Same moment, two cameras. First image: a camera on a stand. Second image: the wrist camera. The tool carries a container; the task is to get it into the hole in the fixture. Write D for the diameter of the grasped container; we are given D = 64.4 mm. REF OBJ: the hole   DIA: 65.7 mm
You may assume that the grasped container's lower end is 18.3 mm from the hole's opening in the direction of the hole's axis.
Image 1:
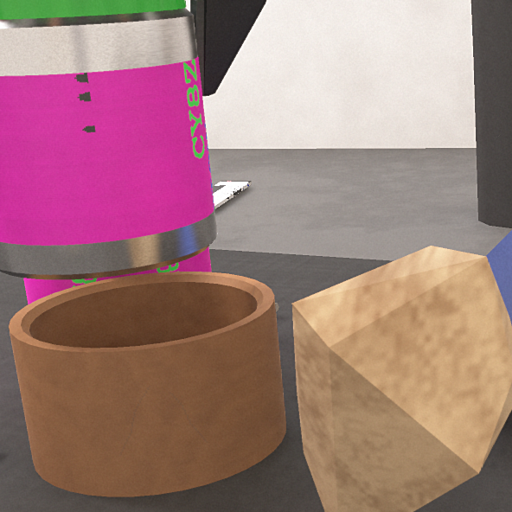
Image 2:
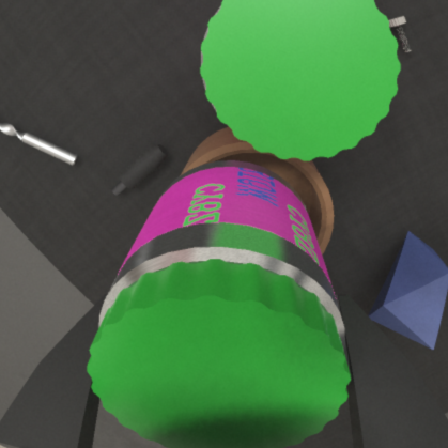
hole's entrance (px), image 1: [145, 307]
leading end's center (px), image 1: [105, 250]
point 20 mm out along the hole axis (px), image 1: [136, 241]
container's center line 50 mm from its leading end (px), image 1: [79, 73]
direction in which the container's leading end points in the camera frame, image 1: [0.04, 0.94, 0.33]
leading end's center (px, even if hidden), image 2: [230, 236]
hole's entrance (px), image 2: [250, 224]
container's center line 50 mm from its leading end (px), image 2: [223, 319]
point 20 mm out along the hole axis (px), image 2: [250, 246]
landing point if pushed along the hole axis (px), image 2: [232, 216]
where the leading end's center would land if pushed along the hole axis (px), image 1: [114, 310]

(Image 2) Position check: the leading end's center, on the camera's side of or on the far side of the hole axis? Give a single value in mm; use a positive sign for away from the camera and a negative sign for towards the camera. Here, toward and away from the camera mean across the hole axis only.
-3.3

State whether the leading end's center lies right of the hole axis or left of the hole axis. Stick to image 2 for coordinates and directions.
left

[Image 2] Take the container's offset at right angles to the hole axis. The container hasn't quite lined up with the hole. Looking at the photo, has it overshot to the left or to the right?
It has overshot to the left.

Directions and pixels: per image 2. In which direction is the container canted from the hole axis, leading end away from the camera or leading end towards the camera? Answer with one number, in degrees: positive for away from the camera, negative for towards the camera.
0.0
